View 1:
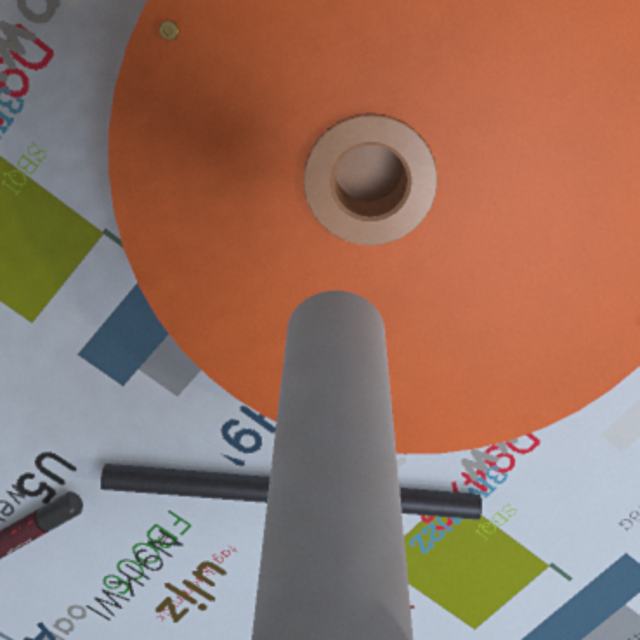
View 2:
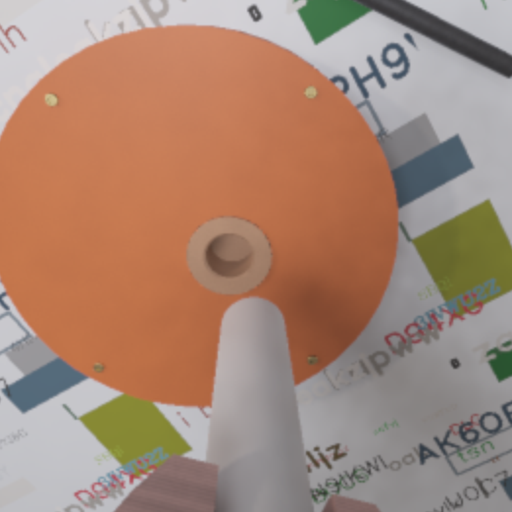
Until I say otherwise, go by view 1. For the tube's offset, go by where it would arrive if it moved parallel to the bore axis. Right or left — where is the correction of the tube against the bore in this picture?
Right
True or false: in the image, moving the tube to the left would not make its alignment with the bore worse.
False
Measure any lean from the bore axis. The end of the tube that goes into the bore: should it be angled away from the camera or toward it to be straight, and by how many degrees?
Away from the camera, 8°
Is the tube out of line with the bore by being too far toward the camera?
No
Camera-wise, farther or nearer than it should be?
Farther
